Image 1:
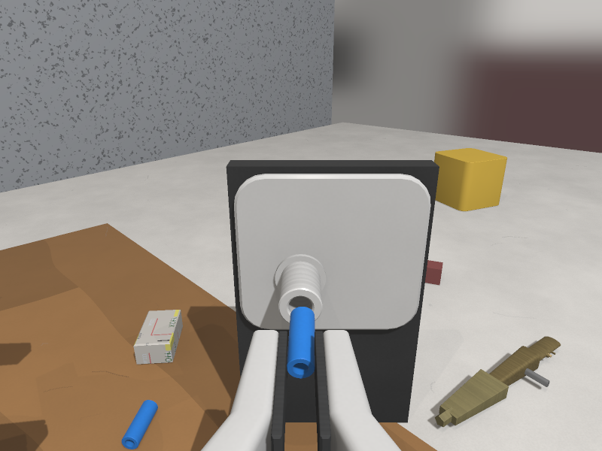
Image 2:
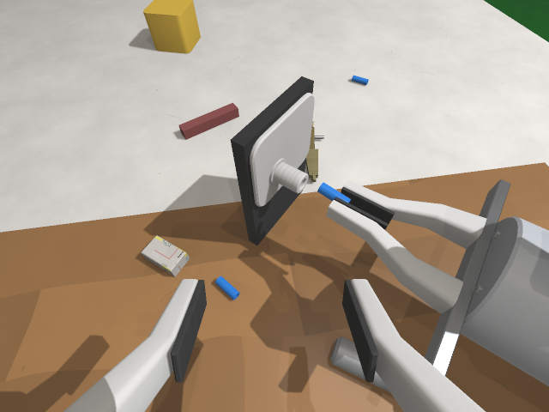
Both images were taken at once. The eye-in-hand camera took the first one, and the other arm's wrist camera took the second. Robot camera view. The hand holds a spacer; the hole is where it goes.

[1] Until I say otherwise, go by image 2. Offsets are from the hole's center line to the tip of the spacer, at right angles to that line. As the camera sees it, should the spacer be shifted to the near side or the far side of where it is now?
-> the far side
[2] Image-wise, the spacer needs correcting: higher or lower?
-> Lower
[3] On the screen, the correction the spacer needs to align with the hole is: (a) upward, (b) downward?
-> (b) downward
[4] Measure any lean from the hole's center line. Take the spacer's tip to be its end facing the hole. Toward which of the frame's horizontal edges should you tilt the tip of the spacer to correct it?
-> Toward the bottom edge
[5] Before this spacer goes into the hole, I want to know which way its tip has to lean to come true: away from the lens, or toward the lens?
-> Away from the lens
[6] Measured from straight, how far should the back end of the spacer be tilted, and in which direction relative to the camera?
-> 4°, toward the camera
